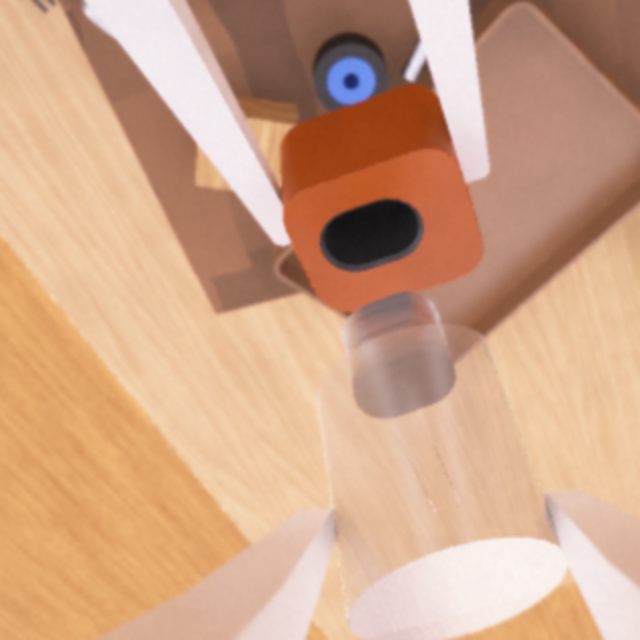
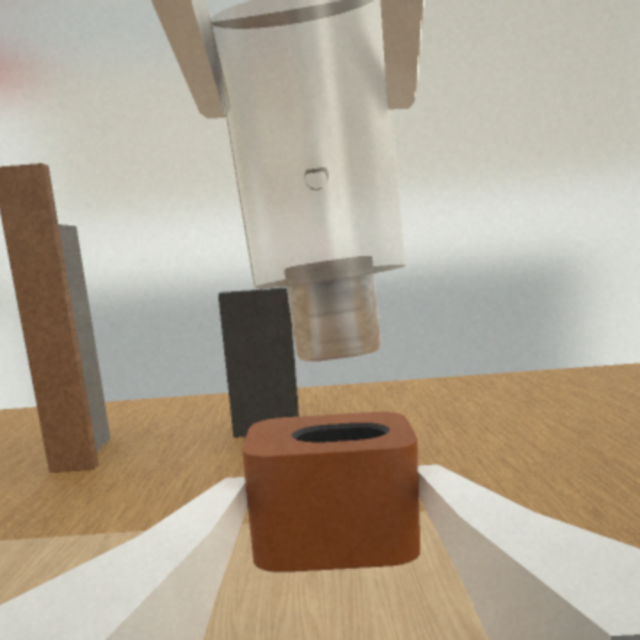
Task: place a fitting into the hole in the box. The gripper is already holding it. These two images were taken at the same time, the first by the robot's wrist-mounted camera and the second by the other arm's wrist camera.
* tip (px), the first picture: [389, 323]
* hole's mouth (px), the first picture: [371, 236]
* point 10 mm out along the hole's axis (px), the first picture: [376, 265]
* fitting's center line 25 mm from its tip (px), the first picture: [408, 401]
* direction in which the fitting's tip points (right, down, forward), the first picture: [-0.15, -0.69, 0.71]
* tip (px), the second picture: [339, 352]
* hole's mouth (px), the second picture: [340, 432]
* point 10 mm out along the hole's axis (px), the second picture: [337, 388]
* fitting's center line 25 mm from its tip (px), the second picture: [325, 242]
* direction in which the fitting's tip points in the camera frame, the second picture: [0.14, 0.94, 0.31]
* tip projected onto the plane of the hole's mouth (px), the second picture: [343, 421]
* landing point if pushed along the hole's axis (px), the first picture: [382, 274]
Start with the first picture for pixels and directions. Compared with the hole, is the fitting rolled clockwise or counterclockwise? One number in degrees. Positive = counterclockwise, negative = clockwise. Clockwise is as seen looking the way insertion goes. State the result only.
1
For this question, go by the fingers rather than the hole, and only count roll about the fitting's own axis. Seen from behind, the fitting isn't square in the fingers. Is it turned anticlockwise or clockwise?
anticlockwise
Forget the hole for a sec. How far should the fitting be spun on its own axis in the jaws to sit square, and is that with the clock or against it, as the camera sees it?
14 degrees with the clock
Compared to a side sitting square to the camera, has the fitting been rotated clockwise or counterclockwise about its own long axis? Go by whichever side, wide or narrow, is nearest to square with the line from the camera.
counterclockwise
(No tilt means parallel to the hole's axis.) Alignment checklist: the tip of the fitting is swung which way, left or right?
left
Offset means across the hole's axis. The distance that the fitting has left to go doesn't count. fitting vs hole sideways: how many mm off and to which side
1.0 mm, right
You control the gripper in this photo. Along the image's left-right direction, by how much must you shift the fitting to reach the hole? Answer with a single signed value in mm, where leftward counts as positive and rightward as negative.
+1.0 mm
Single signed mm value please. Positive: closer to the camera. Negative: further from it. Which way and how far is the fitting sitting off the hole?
-10.0
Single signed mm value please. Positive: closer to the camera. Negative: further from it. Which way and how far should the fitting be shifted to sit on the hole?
10.0
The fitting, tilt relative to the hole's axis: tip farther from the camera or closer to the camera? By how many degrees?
4° farther
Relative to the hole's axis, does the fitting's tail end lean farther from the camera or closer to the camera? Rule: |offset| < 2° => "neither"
closer
